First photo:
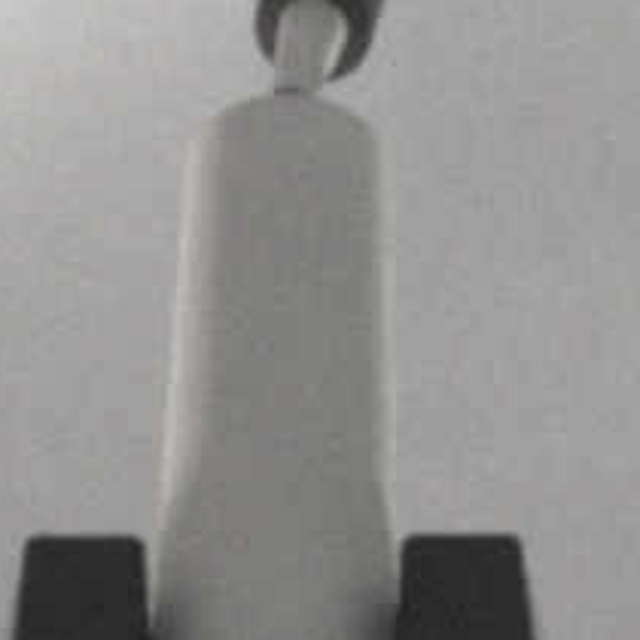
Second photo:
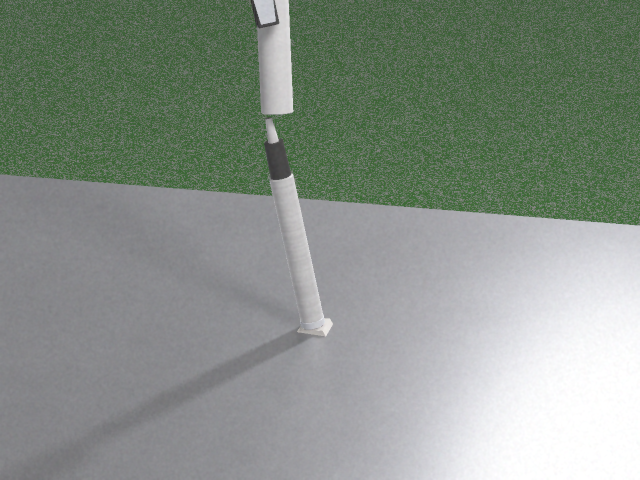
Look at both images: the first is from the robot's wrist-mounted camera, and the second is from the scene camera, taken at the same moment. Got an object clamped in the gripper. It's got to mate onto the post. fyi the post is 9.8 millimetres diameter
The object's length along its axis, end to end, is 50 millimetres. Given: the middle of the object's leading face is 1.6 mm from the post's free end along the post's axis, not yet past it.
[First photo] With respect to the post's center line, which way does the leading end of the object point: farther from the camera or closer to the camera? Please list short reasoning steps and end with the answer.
Leading end at (288, 174)
30 mm back along its center line: (278, 499)
If it were straight, that would be at (213, 435)
The difference has a component of 50.0 px farther from the camera
At about 12.62 px/mm, that's 50.0 / 12.62 = 4.0 mm
Its tail end leans asin(4.0 / 30) = 8° that way, so its leading end points closer to the camera
So: closer
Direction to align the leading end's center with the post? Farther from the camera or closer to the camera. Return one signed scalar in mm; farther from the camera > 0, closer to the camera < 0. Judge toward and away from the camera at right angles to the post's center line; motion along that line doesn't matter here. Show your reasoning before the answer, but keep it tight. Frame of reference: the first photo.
The first photo: leading end at (288, 174), post at (290, 105)
The second photo: leading end at (277, 112), post at (268, 118)
Let g be the gap along the axis, d the offset away from the first photo's camera, and s the offset to the right in the first photo
s ≈ 1.2 mm
In the first photo it looks 4.5 mm out along the axis: 0.51 g + 0.86 d - 0.01 s = 4.5
In the second photo it looks 1.6 mm out along the axis: 0.97 g - 0.06 d + 0.26 s = 1.6
Solving: g = 1.6 mm, d = 4.3 mm
So: -4.3
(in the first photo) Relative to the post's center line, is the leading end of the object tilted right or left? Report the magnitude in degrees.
10 degrees left
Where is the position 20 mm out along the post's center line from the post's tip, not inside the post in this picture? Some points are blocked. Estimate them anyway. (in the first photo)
(242, 265)
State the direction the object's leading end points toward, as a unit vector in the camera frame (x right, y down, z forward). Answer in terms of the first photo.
[0.02, -0.81, 0.58]
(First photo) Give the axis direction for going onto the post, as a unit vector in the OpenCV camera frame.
[0.15, -0.69, 0.70]
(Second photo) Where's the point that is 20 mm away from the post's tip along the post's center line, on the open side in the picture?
(259, 75)
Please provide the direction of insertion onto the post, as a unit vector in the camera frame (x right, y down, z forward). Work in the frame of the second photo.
[0.19, 0.92, 0.35]
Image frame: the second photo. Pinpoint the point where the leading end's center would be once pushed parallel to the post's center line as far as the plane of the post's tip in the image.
(277, 115)
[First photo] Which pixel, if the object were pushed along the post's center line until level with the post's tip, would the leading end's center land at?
(291, 162)
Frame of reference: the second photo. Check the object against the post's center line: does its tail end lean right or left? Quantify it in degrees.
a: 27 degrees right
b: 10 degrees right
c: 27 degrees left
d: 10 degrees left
b
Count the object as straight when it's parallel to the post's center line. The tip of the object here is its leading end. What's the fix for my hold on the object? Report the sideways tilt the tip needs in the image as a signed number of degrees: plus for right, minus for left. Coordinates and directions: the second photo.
10°
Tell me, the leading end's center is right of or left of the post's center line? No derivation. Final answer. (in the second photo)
right
